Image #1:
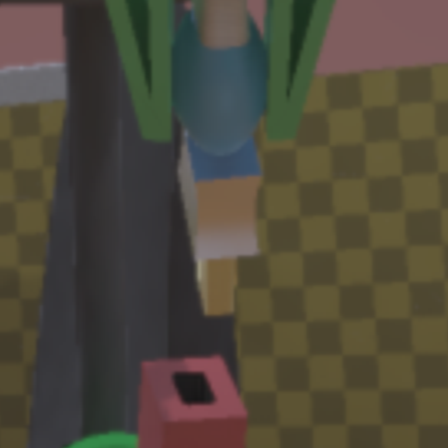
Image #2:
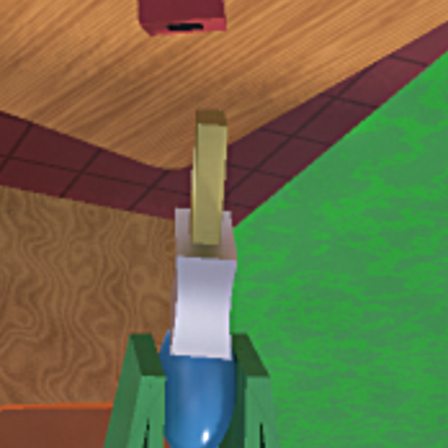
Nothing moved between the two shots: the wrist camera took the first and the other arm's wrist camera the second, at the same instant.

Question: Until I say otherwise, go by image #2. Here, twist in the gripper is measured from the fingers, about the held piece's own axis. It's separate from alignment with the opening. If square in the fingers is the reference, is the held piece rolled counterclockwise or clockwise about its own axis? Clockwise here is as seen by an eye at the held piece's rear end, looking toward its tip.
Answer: counterclockwise

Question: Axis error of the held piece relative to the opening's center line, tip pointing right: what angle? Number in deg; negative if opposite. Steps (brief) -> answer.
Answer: Tip at (211, 117)
30 mm back along its center line: (197, 340)
If it were straight, that would be at (230, 370)
The difference has a component of 31.2 px left
At about 8.03 px/mm, that's 31.2 / 8.03 = 3.9 mm
Its rear end leans asin(3.9 / 30) = 7° that way, so its tip points right
Answer: 7

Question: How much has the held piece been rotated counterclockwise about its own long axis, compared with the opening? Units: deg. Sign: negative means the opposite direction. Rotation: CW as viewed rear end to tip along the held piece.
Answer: -5

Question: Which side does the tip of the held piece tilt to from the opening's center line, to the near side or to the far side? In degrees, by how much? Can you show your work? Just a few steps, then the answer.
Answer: If it were straight, the held piece would be seen about 88° from end-on
It's seen about 107° from end-on
Its rear end leans 107 - 88 = 19° to the far side, so its tip points to the near side
Answer: near side, 19°

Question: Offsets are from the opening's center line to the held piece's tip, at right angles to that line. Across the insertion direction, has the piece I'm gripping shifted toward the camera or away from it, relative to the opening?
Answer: It has shifted toward the camera.

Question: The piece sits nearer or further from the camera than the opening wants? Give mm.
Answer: Nearer, 2.9 mm.
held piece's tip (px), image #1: (215, 295)
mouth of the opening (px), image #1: (193, 388)
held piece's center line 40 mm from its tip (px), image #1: (218, 47)
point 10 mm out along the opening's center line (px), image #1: (198, 320)
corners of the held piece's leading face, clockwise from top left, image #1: (197, 276), (226, 273), (234, 314), (204, 317)
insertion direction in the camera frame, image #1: [-0.04, 0.90, 0.43]
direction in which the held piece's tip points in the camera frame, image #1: [0.05, 0.70, 0.71]
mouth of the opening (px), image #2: (184, 27)
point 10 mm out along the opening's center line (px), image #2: (190, 103)
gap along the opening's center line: 12.0 mm
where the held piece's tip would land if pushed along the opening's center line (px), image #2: (204, 23)
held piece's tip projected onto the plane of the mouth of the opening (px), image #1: (208, 375)
